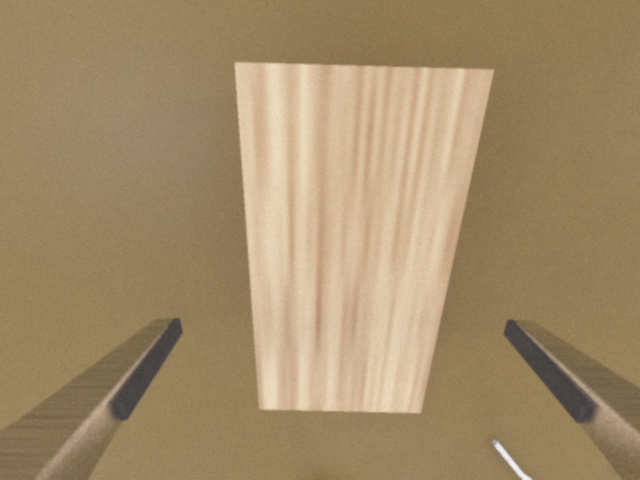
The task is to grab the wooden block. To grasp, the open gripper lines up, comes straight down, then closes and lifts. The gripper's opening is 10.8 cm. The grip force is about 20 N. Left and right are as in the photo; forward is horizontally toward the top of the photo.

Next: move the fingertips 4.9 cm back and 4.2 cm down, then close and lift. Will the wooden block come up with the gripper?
No.

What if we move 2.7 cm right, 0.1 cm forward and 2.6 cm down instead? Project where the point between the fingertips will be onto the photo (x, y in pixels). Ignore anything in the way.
(403, 282)

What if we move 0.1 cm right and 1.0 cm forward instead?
(345, 300)
